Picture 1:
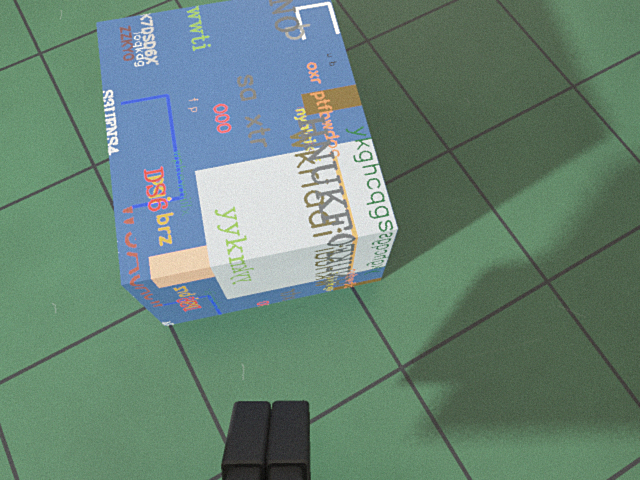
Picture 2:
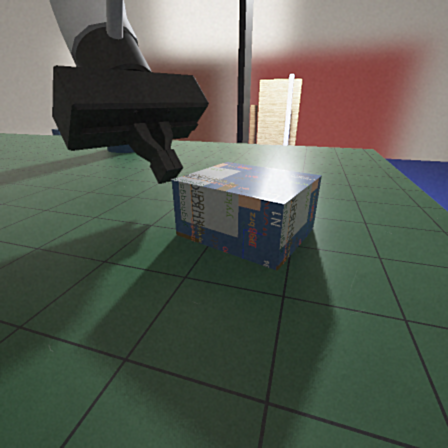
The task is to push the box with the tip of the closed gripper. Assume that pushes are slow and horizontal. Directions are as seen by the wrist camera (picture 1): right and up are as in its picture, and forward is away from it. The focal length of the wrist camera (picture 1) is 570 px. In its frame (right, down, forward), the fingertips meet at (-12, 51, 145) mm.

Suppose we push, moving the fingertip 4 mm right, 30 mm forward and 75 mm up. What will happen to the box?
It slides, and turns counterclockwise by about 10° (seen from above).

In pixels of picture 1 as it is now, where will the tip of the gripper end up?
(293, 162)

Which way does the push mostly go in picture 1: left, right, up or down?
up

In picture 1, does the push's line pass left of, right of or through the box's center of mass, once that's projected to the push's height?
Right of it

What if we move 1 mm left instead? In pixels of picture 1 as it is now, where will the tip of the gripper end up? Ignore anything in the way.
(269, 441)

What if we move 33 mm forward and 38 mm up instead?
(282, 280)

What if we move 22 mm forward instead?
(279, 414)

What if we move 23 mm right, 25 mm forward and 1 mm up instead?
(357, 407)

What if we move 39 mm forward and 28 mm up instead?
(283, 312)
